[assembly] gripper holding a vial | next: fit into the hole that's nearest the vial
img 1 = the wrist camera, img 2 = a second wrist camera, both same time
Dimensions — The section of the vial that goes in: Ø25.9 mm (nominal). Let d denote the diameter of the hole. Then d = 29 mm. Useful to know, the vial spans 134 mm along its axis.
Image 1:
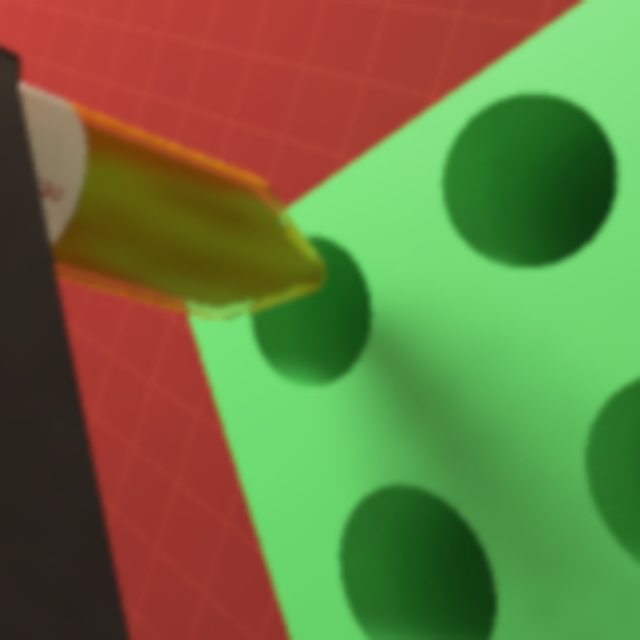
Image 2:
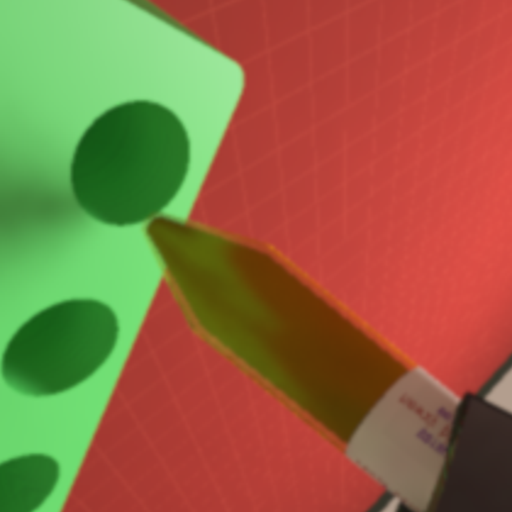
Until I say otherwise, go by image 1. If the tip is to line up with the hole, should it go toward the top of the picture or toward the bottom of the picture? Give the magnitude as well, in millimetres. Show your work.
Tip at (311, 274), hole at (307, 309)
Gap along the axis ≈ 7.6 mm
Pushed straight in, it lands at (337, 278)
Its miss has a component of 35.3 px toward the top of the picture
Scale that way ≈ 5.31 px/mm
Offset = 35.3 / 5.31 = 6.6 mm
Final answer: down, 6.6 mm

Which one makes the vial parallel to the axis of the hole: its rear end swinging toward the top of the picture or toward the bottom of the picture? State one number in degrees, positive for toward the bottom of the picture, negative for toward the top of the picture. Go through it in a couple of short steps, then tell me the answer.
Tip at (311, 274)
50 mm back along its center line: (110, 206)
If it were straight, that would be at (102, 241)
The difference has a component of 35.5 px toward the top of the picture
At about 6.34 px/mm, that's 35.5 / 6.34 = 5.6 mm
Its rear end leans asin(5.6 / 50) = 6° that way, so its tip points toward the bottom of the picture
Final answer: 6

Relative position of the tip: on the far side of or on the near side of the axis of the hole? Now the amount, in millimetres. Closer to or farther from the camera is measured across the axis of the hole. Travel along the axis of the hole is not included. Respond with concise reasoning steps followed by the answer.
Image 1: tip at (311, 274), hole at (307, 309)
Image 2: tip at (153, 224), hole at (135, 166)
Let g be the gap along the axis, d the offset away from image 1's camera, and s the offset downward in image 1
s ≈ -6.6 mm
In image 1 it looks -0.2 mm out along the axis: 0.63 g + 0.77 d + 0.02 s = -0.2
In image 2 it looks 7.8 mm across the axis (down is positive): -0.97 d - 0.25 s = 7.8
Solving: g = 7.6 mm, d = -6.3 mm
Final answer: near side, 6.3 mm

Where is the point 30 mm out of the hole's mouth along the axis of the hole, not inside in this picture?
(194, 295)

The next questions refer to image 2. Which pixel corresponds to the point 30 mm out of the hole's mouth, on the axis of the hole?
(239, 245)

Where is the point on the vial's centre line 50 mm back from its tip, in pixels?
(327, 365)

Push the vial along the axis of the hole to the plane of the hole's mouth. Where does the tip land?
(128, 205)
